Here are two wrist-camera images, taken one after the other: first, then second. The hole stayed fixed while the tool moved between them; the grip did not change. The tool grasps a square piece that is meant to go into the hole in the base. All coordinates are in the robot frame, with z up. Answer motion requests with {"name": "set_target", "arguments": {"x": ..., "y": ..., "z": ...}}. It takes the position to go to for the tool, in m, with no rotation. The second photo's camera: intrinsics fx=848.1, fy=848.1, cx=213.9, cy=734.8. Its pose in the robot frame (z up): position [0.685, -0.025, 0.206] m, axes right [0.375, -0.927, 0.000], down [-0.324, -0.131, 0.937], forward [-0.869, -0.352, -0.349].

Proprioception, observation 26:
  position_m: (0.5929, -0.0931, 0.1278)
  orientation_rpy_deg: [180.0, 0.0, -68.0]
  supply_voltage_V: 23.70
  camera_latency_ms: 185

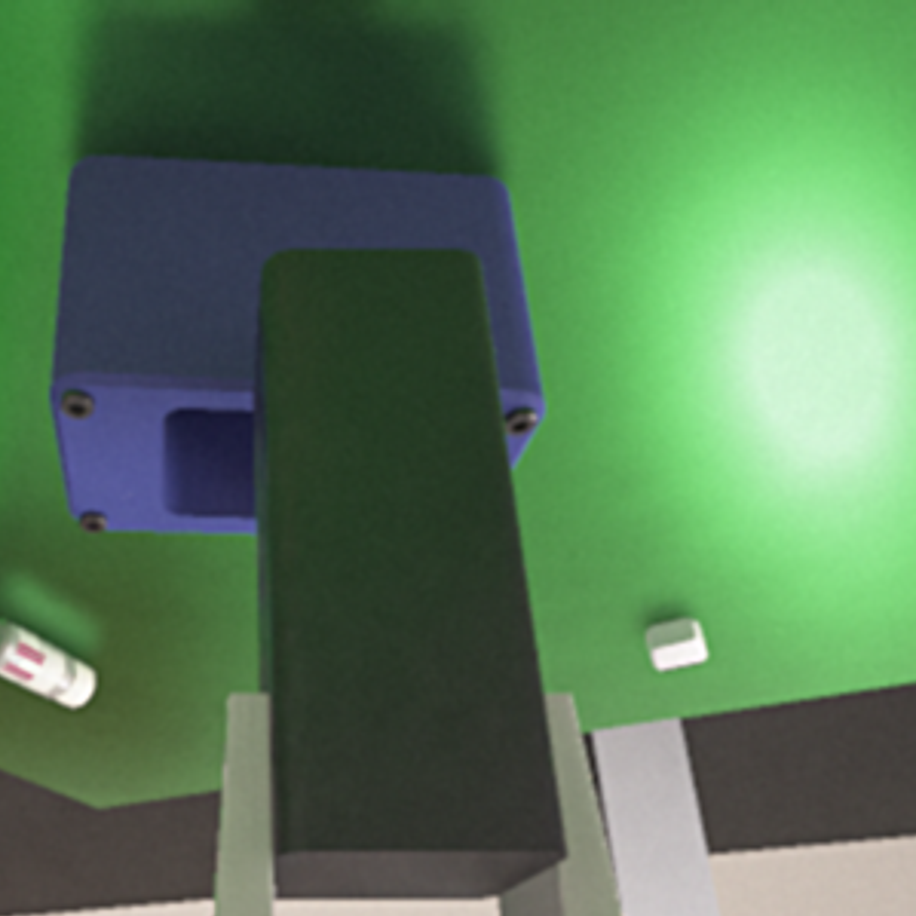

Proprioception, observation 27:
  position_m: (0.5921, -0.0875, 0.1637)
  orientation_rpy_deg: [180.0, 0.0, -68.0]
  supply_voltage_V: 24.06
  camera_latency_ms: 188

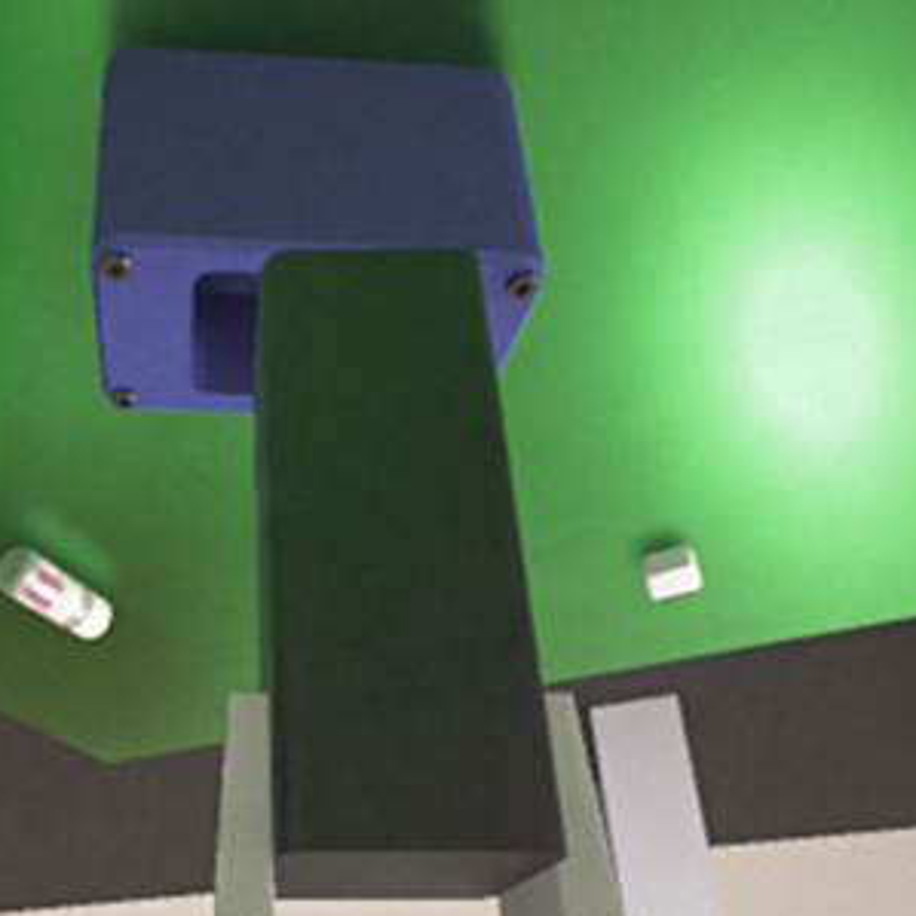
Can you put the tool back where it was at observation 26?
{"name": "set_target", "arguments": {"x": 0.5929, "y": -0.0931, "z": 0.1278}}
